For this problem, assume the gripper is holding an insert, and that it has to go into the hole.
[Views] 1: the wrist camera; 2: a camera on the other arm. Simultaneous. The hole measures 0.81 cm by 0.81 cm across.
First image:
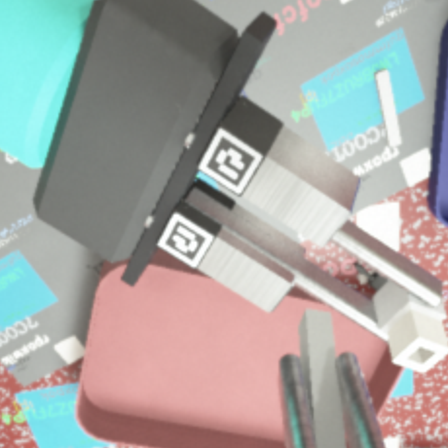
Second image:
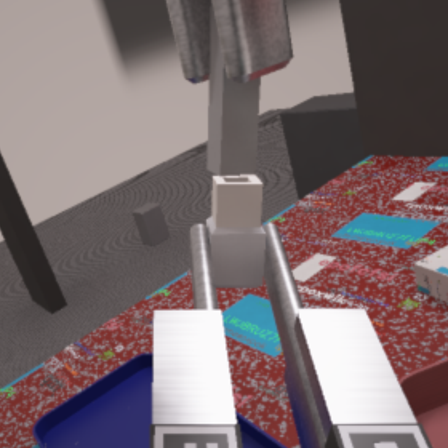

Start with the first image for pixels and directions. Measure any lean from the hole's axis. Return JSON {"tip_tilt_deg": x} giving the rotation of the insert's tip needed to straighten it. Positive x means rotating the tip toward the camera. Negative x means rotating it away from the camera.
{"tip_tilt_deg": 2}
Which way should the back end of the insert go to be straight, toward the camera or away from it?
Away from the camera, by 2°.
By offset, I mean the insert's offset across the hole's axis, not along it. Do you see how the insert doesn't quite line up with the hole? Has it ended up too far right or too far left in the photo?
It's ended up too far left.
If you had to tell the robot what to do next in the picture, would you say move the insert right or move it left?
I'd say move it right.
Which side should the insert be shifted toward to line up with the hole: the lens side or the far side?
the far side
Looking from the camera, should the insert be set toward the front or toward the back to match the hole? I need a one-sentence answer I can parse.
It should be set toward the back.
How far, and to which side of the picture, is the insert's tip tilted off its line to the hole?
2° to the right
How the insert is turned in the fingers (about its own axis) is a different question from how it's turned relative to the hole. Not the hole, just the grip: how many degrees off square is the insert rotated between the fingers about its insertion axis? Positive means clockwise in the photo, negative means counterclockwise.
13°
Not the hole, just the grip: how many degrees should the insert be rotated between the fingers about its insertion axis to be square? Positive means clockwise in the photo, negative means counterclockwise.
-13°
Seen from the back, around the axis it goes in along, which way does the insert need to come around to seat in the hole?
Clockwise
